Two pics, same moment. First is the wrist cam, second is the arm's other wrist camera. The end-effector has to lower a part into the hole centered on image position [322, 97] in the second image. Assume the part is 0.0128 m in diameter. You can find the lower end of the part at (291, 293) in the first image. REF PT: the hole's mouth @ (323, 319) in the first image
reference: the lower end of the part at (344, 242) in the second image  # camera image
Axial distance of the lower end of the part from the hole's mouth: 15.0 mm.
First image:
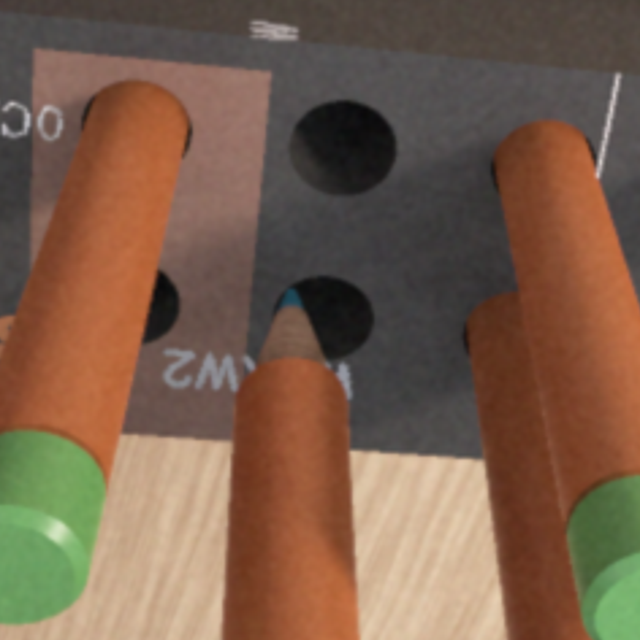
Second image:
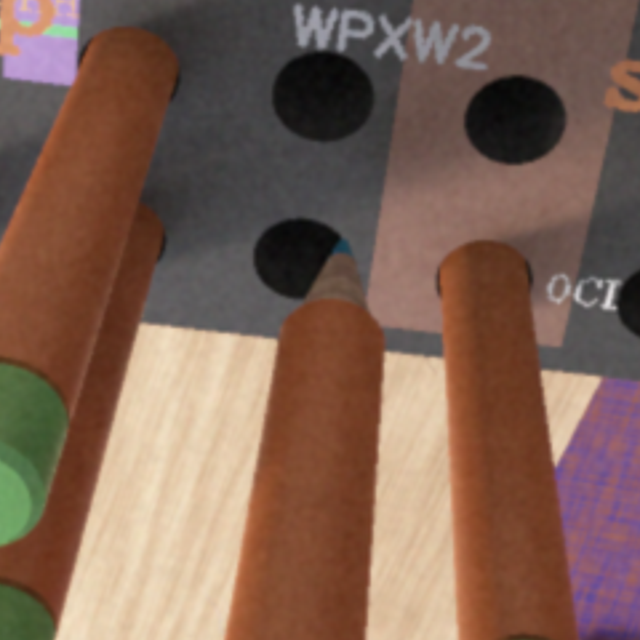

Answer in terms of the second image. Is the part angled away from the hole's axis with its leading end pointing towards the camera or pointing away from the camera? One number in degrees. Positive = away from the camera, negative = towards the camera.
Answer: 1
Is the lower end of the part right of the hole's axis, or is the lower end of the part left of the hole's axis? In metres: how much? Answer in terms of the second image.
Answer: right, 0.0045 m
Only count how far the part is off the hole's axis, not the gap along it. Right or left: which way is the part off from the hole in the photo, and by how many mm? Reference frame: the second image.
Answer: Right, 4.5 mm
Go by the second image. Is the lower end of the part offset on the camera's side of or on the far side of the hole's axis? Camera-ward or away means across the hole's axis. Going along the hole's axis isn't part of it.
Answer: far side
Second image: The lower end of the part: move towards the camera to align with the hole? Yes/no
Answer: yes
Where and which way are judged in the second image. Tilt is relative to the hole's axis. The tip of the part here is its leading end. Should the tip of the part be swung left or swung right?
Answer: It should be swung left.
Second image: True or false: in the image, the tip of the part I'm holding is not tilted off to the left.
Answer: True
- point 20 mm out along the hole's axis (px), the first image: (320, 405)
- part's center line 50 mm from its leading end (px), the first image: (290, 580)
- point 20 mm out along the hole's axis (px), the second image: (315, 170)
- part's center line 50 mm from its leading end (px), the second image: (311, 507)
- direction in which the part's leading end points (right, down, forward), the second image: [0.05, -0.38, 0.92]
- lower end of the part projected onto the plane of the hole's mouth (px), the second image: (347, 184)
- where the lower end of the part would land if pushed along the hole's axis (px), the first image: (295, 233)
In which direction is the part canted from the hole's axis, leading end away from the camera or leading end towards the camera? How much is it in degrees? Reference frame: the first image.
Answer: towards, 1 degree
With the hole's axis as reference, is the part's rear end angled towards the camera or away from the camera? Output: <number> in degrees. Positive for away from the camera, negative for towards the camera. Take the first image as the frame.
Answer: 1
